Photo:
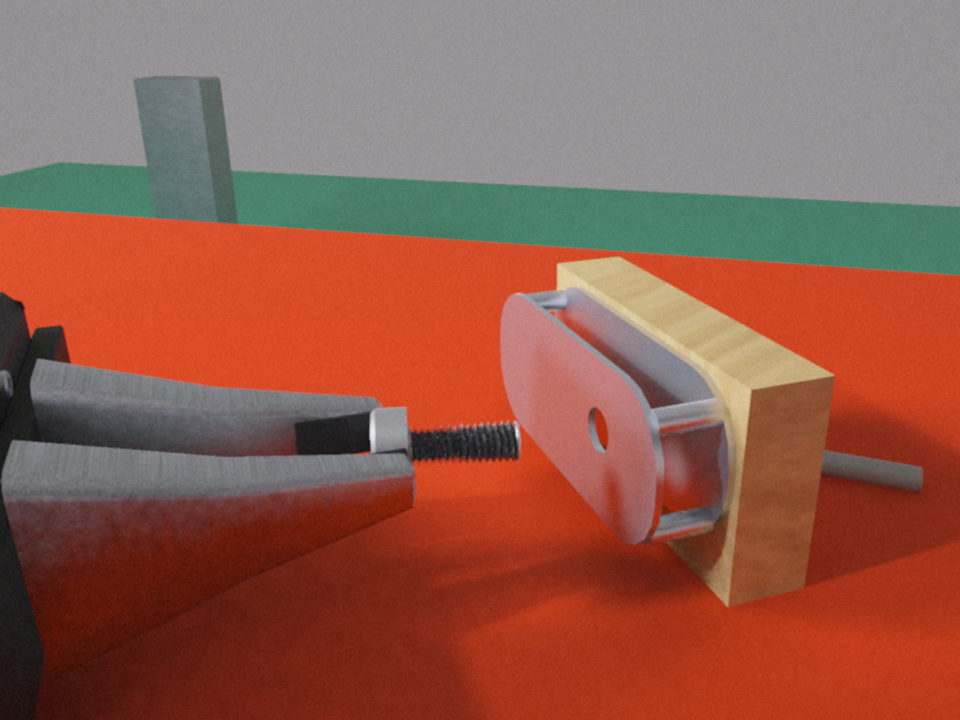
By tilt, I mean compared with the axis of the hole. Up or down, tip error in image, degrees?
Down 7°

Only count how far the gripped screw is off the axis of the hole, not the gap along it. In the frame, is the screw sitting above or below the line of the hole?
Above

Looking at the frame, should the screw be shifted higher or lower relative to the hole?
Lower

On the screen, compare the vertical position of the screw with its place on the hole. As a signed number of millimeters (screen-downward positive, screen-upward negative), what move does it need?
+0.6 mm

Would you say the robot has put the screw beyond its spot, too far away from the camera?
No

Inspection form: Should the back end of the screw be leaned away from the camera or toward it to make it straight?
The back end should be leaned 11° toward the camera.
